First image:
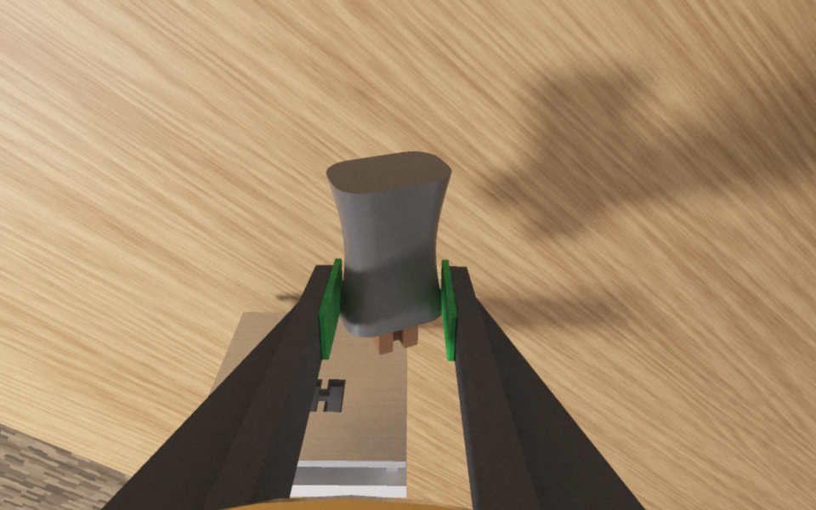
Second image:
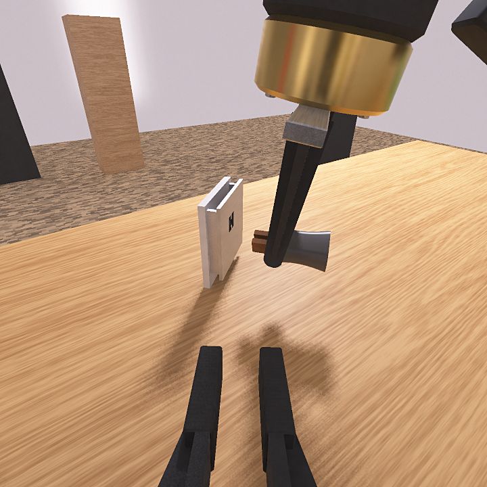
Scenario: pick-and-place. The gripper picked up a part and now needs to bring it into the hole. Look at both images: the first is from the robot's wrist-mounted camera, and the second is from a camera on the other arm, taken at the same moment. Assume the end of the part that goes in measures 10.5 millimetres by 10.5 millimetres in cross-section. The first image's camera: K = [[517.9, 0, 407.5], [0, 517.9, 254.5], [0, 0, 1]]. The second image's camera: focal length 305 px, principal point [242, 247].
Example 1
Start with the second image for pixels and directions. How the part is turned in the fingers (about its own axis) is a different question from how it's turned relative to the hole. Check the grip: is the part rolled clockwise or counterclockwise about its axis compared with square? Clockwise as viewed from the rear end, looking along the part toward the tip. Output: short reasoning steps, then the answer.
Across its tip, its midline runs from [251, 246] to [255, 234]
Square in the fingers, that would run from [251, 244] to [255, 237]
So it's rolled about 22° counterclockwise
Answer: counterclockwise
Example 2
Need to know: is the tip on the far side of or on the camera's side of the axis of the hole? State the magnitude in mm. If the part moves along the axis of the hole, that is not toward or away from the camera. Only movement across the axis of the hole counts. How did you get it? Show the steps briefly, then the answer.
The second image: tip at [253, 240], hole at [231, 221]
The first image: tip at [391, 337], hole at [322, 394]
Let g be the gap along the axis, d the offset away from the second image's camera, and s the offset downward in the second image
s ≈ 10.8 mm
In the second image it looks 16.1 mm out along the axis: 0.97 g + 0.26 d - 0.01 s = 16.1
In the first image it looks 19.4 mm across the axis (right is positive): -0.73 d + 0.69 s = 19.4
Solving: g = 21.1 mm, d = -16.4 mm
Answer: camera's side, 16.4 mm
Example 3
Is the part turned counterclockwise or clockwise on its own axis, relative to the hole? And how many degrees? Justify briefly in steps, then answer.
Across its tip, its midline runs from [251, 246] to [255, 234]
Matched to the hole, that would run from [251, 244] to [255, 237]
So it's rolled about 22° counterclockwise
Answer: counterclockwise, 22 degrees
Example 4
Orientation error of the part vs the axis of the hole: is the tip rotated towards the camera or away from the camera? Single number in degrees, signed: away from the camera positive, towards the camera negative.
0
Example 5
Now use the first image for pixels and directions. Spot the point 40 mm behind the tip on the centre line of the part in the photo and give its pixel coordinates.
[389, 202]
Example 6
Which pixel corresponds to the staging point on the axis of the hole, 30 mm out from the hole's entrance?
[313, 313]
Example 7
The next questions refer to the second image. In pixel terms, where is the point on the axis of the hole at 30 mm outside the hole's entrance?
[272, 227]
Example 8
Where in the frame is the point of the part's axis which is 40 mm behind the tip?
[315, 249]
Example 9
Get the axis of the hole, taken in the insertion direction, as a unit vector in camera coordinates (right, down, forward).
[-0.97, -0.15, 0.21]
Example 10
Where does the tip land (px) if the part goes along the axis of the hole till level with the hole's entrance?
[223, 236]
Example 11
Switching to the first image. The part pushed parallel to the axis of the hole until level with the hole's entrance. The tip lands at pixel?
[392, 392]
